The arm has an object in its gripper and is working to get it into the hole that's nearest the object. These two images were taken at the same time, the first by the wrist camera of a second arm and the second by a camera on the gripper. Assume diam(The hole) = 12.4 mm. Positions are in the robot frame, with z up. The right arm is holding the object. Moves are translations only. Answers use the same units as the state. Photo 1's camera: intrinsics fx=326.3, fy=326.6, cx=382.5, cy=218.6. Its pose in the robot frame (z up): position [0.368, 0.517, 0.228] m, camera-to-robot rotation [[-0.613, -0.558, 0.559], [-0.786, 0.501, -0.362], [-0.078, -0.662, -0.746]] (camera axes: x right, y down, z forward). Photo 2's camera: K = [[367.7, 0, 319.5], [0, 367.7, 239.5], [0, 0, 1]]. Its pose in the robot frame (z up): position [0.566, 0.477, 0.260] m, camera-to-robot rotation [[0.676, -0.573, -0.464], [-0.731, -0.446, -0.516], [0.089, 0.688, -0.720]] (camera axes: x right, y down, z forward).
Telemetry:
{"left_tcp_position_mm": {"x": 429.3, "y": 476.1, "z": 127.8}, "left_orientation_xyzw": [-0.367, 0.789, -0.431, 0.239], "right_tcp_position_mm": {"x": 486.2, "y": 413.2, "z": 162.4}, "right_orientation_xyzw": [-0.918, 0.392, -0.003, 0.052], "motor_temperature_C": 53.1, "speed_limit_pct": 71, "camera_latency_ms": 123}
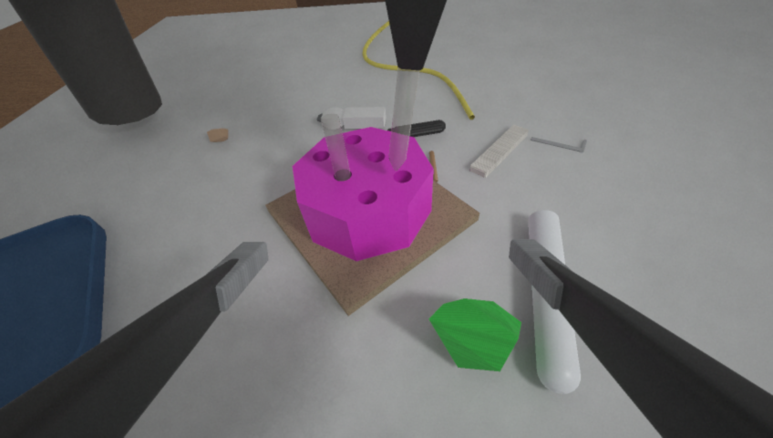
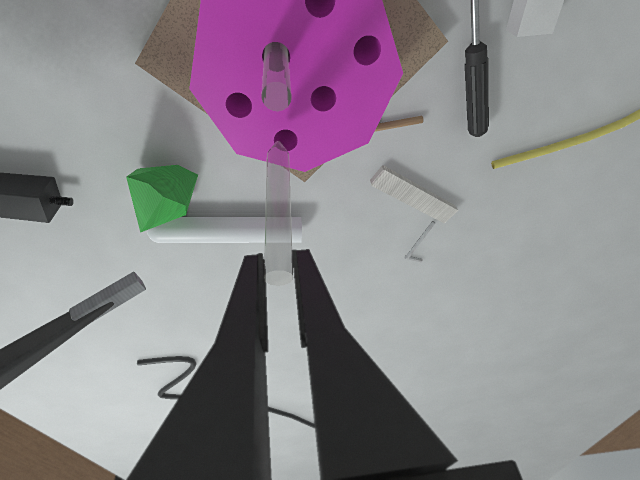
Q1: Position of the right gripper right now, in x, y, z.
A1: {"x": 486.2, "y": 413.2, "z": 162.4}
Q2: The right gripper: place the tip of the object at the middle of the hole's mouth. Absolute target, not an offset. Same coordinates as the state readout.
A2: {"x": 486.1, "y": 408.0, "z": 153.5}
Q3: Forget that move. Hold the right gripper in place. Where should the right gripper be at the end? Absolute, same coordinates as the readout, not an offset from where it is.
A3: {"x": 486.2, "y": 413.2, "z": 162.4}
